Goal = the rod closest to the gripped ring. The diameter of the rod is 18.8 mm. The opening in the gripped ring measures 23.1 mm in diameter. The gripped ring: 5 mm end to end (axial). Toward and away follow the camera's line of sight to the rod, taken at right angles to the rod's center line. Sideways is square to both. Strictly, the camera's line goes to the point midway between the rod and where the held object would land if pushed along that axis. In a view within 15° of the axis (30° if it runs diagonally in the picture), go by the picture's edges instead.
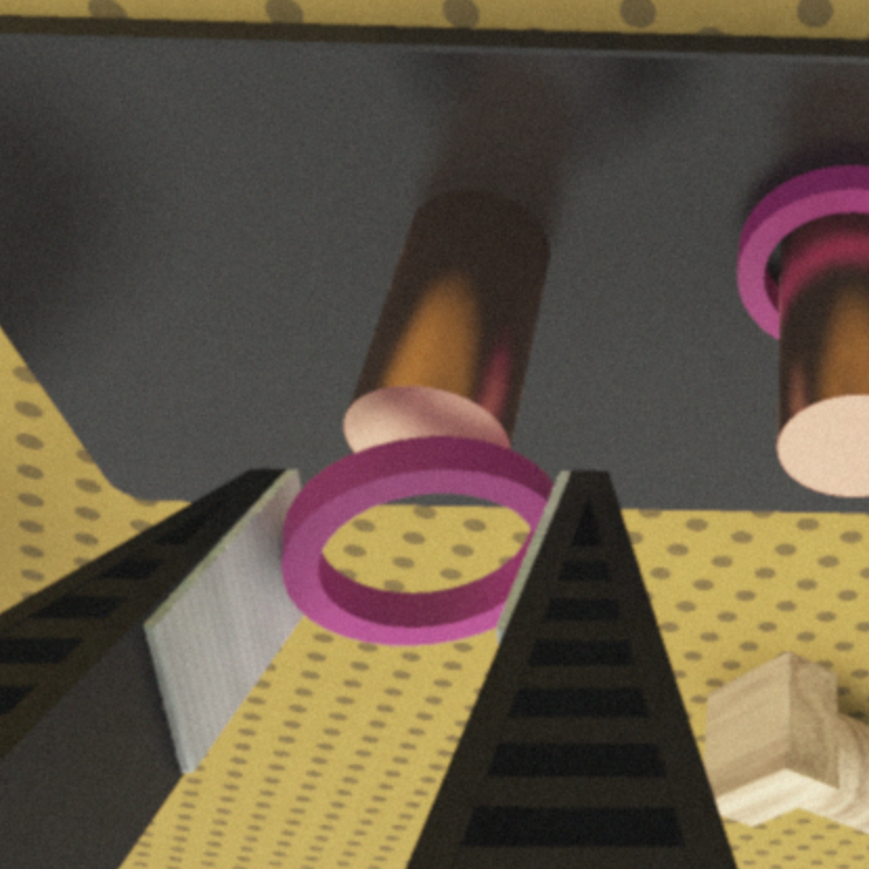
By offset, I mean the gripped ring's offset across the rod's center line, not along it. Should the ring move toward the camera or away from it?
toward
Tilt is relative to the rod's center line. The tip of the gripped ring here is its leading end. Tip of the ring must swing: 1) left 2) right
2
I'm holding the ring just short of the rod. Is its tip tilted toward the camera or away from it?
Away from the camera.
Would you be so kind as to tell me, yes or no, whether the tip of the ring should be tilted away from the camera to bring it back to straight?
No
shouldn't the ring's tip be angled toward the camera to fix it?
yes
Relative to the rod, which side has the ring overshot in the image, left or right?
Right
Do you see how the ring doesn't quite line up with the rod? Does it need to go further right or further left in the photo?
It needs to go further left.
